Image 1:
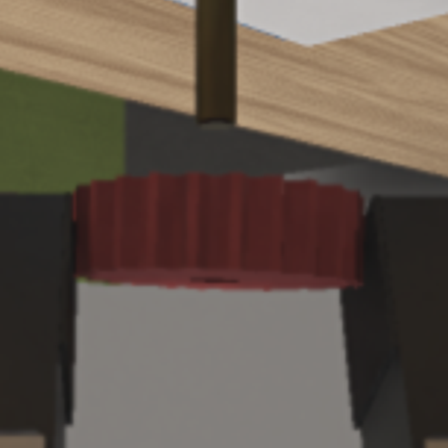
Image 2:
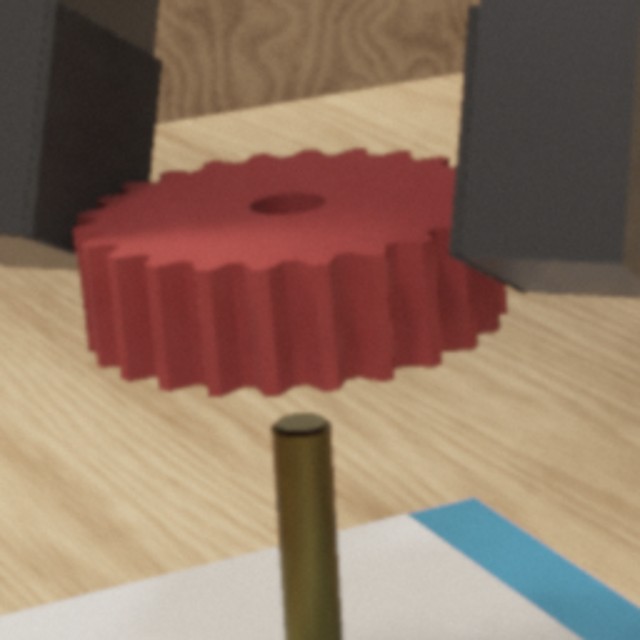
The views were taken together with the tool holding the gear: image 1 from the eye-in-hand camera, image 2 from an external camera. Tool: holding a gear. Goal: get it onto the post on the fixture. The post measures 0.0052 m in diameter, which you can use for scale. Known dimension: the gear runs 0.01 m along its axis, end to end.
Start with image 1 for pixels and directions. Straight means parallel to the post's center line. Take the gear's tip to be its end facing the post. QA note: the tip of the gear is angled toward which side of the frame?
Right

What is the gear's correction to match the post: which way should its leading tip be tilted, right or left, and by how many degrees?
Left, 2 degrees

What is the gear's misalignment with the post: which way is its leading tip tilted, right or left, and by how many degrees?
Right, 2 degrees
